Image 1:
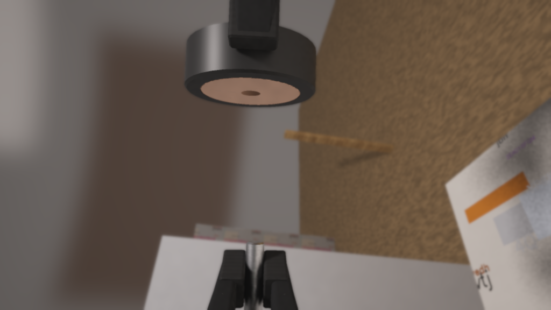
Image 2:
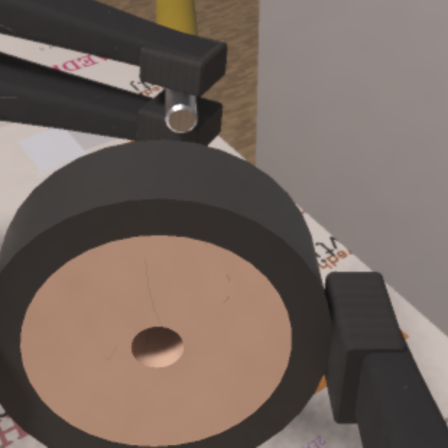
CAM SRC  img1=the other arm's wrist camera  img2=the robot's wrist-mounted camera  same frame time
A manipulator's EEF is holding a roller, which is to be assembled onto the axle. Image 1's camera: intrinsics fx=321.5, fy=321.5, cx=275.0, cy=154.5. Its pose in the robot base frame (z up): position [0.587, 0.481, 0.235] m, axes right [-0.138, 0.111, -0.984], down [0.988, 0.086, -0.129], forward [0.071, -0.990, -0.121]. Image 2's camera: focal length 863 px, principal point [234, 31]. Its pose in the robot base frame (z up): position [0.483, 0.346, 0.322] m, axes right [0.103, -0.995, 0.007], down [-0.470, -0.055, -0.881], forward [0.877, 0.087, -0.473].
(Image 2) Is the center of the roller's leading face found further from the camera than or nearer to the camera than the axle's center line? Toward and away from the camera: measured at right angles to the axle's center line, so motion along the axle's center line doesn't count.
nearer
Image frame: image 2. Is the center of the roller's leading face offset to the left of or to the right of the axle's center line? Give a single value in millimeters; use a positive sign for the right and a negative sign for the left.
-4.4
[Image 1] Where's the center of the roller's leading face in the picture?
[250, 93]
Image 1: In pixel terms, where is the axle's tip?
[255, 241]
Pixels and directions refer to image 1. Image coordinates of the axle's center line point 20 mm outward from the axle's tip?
[257, 184]
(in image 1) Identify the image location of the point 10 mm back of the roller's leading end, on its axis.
[251, 65]
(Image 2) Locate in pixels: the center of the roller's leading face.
[159, 273]
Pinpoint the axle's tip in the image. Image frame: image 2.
[181, 120]
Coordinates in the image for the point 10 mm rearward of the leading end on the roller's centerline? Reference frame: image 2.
[158, 322]
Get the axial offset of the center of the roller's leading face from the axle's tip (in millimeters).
51.7 mm
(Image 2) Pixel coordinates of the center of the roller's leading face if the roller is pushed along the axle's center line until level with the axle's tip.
[159, 105]
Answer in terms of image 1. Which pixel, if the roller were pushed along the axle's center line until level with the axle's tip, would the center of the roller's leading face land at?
[245, 243]
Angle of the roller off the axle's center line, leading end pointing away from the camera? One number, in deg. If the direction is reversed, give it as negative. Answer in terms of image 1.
1.3
